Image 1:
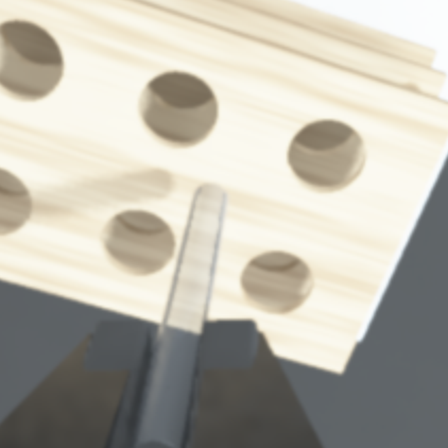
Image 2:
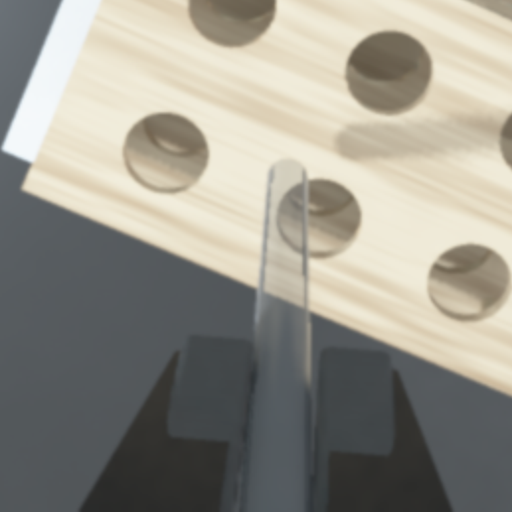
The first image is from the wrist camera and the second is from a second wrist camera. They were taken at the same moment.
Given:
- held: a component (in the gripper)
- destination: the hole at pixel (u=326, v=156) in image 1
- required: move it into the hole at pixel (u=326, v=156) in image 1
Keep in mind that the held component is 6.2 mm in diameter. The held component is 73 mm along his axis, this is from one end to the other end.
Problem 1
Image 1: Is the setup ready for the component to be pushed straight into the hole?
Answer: Not yet. Tilt the component's back end 2 degrees right and 3 degrees farther from the camera, pivoting on its leading end. Shift the component 20.0 mm right. Then slide it straight in.
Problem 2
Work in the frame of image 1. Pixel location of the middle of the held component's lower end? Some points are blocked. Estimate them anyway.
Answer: [210, 199]
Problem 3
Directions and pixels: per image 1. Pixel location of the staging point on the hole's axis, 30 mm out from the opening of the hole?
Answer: [336, 237]
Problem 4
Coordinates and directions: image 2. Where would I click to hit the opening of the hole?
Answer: [165, 153]
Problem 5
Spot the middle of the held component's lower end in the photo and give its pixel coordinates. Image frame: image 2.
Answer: [287, 177]
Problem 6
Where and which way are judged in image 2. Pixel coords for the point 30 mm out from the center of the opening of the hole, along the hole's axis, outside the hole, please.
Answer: [126, 236]
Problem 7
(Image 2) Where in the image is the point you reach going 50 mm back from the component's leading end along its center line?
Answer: [279, 398]
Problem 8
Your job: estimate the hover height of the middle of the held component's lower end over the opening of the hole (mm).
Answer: 11.3 mm
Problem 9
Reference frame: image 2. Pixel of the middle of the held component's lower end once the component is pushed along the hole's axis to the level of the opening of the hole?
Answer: [290, 150]
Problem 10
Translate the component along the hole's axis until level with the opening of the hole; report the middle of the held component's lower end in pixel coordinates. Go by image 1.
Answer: [213, 171]
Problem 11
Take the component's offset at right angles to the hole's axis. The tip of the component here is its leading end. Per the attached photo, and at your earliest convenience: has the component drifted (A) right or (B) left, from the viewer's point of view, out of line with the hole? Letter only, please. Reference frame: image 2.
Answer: A
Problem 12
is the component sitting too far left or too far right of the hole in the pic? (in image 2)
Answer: too far right
